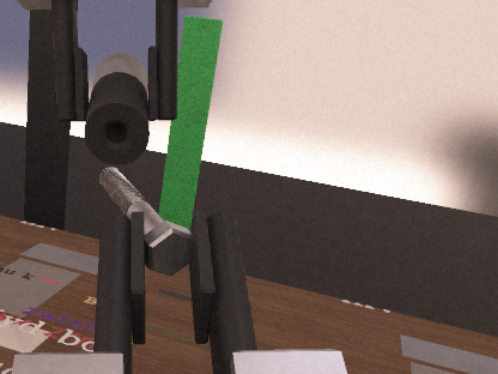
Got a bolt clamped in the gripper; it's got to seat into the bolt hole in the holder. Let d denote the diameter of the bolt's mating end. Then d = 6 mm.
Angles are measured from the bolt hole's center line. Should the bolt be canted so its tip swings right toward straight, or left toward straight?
Right
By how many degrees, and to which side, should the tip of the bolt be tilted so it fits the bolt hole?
19° to the right
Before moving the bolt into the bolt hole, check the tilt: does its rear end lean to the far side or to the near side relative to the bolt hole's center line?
Near side
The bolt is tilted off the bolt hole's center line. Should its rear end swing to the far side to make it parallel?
Yes
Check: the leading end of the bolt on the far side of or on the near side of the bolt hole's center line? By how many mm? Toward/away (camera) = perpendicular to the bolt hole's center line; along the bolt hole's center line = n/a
Near side, 0.7 mm
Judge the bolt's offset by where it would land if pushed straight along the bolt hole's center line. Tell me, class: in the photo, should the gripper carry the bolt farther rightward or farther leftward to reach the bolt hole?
It should carry it farther rightward.
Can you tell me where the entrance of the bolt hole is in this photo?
(116,135)
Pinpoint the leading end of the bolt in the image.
(110,177)
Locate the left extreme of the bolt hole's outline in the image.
(105,134)
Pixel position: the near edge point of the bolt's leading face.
(110,166)
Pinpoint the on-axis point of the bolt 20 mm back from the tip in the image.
(136,210)
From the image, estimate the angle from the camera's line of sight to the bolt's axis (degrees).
27 degrees
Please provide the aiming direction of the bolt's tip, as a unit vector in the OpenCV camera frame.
[-0.34, -0.51, 0.79]
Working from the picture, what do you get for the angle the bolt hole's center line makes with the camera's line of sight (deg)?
23 degrees
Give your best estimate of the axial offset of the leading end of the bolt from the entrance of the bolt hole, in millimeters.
27.7 mm
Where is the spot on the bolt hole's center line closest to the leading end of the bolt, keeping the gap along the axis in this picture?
(113,180)
